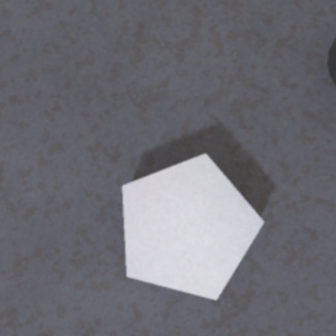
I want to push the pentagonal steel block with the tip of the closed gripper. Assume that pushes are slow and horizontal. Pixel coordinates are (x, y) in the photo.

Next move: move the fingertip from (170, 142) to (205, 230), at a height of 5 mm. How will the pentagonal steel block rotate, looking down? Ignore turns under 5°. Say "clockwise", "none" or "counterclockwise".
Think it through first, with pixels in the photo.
In the photo, it goes mostly down.
The center of mass is at (186, 229).
The push's line passes right of the center of mass.
Pushing down, right of the center of mass, turns it clockwise.
Answer: clockwise
